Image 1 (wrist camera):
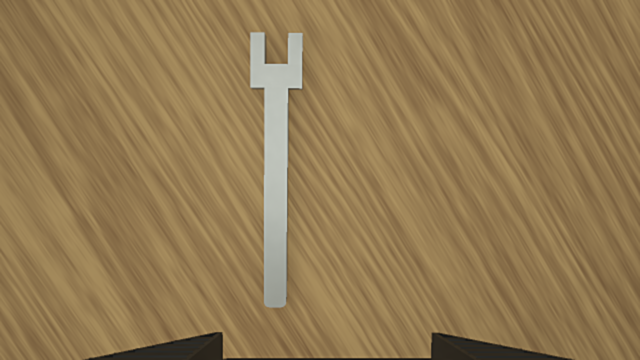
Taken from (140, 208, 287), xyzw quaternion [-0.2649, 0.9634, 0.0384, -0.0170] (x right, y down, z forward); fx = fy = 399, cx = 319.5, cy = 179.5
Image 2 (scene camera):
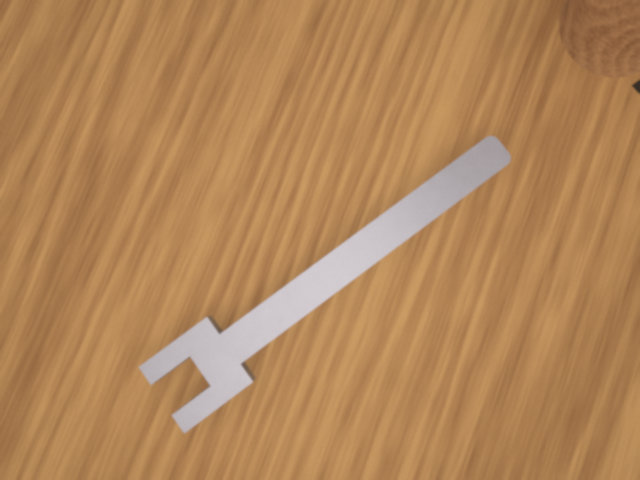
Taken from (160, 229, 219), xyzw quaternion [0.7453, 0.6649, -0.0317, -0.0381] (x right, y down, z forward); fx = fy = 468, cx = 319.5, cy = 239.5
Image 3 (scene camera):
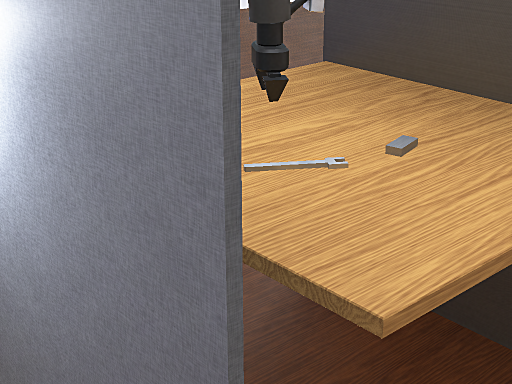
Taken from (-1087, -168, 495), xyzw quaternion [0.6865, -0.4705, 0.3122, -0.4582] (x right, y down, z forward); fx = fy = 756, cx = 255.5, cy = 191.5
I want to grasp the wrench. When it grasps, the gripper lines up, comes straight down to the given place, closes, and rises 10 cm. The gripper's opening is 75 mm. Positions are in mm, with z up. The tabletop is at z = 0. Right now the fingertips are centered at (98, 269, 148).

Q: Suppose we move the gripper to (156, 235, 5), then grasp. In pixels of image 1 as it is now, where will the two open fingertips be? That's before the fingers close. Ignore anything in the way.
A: (222, 167) and (329, 167)

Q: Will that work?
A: Yes

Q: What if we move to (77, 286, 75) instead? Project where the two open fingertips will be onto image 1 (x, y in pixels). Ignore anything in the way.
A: (272, 328) and (408, 328)

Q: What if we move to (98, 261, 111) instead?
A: (250, 295) and (416, 295)

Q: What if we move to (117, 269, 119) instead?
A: (200, 295) and (374, 296)
